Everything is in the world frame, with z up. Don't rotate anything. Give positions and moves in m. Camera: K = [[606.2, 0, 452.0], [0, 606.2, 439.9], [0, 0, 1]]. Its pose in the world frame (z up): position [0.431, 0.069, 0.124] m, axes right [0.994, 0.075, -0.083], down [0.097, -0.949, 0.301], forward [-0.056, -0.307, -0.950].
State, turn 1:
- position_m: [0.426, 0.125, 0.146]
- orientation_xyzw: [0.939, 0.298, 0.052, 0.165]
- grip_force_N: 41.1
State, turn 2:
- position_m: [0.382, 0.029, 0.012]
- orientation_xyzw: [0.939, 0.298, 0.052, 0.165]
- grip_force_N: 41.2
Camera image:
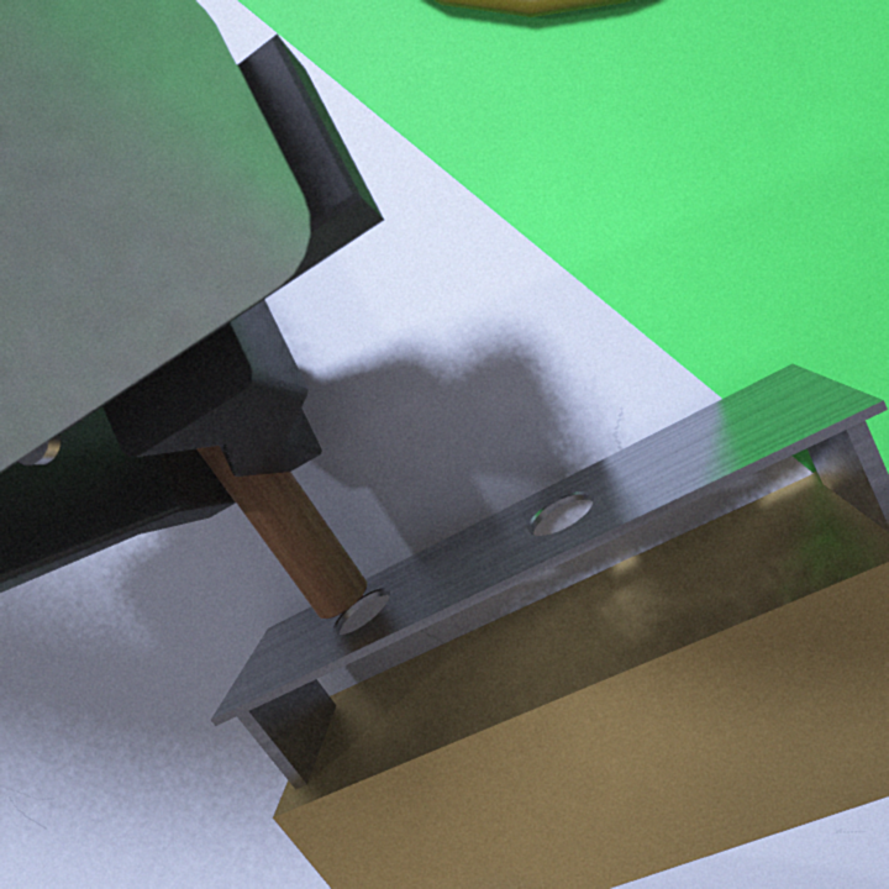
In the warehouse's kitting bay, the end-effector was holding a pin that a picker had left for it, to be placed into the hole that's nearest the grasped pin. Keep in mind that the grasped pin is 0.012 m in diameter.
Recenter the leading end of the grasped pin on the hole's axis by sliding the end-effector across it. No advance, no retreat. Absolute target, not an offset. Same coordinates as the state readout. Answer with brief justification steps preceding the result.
Now at [0.382, 0.029, 0.012]
Move by [0.002, 0.002, 0.001]
x: 0.382 + 0.002 = 0.384
y: 0.029 + 0.002 = 0.031
z: 0.012 + 0.001 = 0.013
=> [0.384, 0.031, 0.013]
